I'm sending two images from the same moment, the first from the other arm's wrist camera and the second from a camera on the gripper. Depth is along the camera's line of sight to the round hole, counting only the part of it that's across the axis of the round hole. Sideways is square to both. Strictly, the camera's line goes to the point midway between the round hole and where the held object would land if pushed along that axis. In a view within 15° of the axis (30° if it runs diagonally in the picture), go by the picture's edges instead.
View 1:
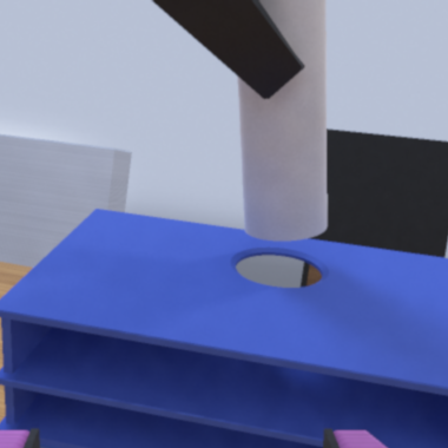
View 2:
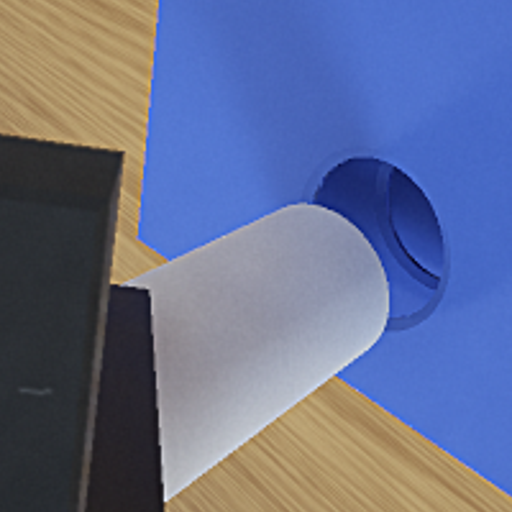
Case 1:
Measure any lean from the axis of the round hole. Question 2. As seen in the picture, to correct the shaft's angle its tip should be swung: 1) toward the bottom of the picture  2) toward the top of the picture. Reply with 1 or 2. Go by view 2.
1
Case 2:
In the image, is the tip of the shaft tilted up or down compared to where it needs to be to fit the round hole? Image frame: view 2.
up
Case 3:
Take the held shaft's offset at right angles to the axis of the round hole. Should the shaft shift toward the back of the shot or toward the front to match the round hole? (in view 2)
Toward the front
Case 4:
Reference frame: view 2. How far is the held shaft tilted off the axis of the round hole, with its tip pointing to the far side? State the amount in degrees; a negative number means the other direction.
6
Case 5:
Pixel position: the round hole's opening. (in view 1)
(279, 266)
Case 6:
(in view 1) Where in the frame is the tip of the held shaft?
(285, 227)
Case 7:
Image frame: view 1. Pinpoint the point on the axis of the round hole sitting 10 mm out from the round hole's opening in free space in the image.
(282, 239)
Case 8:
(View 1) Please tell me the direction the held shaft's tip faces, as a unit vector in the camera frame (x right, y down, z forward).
[0.08, 0.92, 0.38]
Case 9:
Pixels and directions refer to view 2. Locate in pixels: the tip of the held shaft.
(316, 281)
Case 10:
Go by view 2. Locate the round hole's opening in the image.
(368, 240)
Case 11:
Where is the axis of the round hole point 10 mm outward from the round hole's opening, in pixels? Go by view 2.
(331, 253)
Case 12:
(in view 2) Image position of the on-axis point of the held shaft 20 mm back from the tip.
(245, 324)
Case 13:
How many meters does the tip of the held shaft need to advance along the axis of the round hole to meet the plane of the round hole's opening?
0.0127 m
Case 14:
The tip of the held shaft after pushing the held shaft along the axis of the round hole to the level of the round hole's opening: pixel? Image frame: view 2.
(363, 263)
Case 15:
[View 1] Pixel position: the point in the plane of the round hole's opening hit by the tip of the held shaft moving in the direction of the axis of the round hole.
(281, 261)
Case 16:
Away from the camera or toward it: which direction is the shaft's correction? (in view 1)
Toward the camera.
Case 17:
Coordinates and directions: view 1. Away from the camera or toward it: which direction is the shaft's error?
Away from the camera.
